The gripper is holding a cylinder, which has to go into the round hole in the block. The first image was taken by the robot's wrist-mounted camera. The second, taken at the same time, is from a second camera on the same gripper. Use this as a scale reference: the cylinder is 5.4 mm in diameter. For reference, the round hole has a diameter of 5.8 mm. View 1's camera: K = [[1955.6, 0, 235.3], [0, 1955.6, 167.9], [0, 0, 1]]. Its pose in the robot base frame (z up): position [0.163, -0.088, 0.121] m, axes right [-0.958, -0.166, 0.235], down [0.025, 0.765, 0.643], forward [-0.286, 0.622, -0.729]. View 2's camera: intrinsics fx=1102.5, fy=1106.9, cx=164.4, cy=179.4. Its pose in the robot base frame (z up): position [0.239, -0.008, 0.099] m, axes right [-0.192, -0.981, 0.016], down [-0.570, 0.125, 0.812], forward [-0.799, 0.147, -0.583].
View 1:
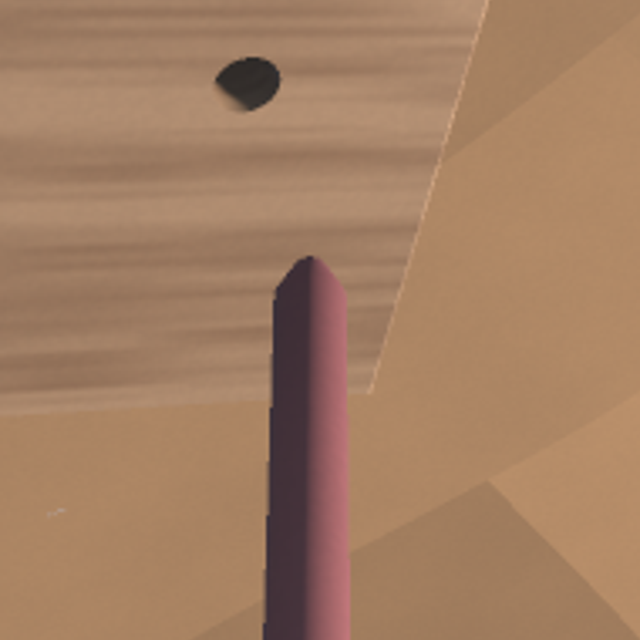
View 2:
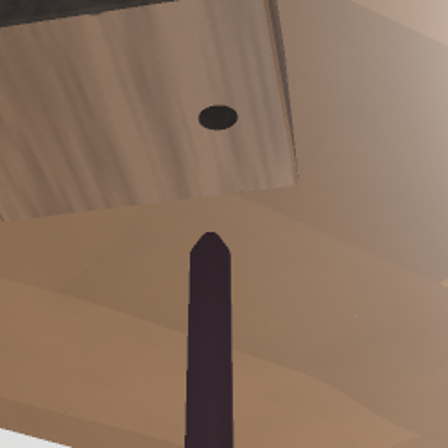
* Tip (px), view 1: (310, 269)
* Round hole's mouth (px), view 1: (246, 85)
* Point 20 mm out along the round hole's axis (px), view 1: (310, 248)
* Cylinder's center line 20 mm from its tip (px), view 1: (308, 466)
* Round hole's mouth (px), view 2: (218, 117)
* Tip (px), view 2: (210, 239)
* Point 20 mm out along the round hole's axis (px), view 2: (224, 234)
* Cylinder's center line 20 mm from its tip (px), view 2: (209, 350)
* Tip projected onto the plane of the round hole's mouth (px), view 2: (204, 121)
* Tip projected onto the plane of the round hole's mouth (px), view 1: (246, 104)
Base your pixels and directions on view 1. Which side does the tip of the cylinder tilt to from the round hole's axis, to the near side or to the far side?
Far side
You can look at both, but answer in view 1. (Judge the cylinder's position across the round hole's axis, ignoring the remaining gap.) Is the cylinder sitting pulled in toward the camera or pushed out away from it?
Pushed out away from the camera, 2 mm.
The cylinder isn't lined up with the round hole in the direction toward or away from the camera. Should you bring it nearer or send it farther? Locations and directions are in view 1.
Nearer
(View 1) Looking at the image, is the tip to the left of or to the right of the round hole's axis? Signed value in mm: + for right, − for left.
-1
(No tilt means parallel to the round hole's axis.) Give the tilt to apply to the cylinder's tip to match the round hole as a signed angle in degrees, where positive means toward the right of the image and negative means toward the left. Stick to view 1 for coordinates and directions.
-14°
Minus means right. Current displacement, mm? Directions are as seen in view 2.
2 mm
